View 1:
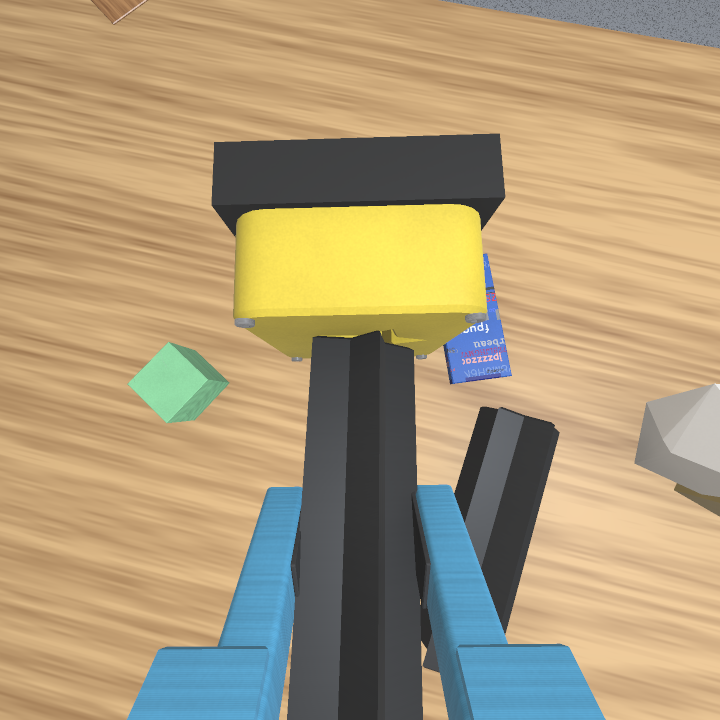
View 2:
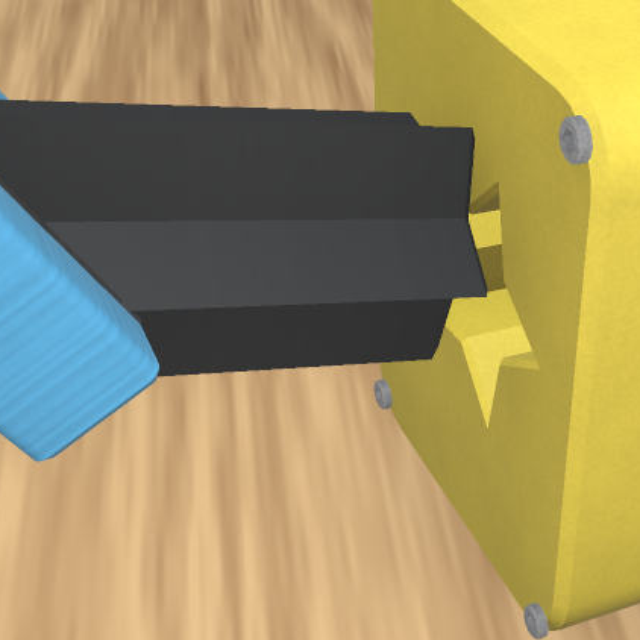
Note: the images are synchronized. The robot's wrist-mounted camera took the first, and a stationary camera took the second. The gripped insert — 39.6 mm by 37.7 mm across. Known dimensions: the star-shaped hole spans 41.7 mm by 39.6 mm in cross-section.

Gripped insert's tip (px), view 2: [442, 230]
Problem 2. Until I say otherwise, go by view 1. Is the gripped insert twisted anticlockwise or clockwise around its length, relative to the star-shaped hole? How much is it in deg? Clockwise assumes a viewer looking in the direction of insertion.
0°
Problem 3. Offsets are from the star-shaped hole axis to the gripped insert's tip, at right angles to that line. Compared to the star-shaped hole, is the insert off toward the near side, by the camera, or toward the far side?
Toward the near side, 9.4 mm.
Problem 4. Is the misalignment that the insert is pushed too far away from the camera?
No
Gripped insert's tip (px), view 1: [360, 346]
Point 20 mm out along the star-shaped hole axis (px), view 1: [371, 389]
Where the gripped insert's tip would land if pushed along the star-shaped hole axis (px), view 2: [463, 226]
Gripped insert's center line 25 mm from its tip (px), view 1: [358, 410]
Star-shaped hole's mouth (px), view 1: [369, 341]
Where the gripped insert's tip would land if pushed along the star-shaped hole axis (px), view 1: [359, 337]
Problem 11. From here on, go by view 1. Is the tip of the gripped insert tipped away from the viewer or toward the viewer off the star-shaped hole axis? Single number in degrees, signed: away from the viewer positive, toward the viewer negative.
9
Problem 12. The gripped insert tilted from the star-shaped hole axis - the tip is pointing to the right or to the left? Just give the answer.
Right
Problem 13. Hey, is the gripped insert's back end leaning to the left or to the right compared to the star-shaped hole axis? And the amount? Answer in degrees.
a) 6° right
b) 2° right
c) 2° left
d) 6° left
c
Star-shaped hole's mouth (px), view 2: [473, 290]
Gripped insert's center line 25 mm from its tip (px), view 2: [286, 232]
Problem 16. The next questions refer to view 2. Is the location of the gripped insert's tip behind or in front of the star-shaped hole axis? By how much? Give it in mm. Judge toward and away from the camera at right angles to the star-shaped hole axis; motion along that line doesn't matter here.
1.3 mm in front
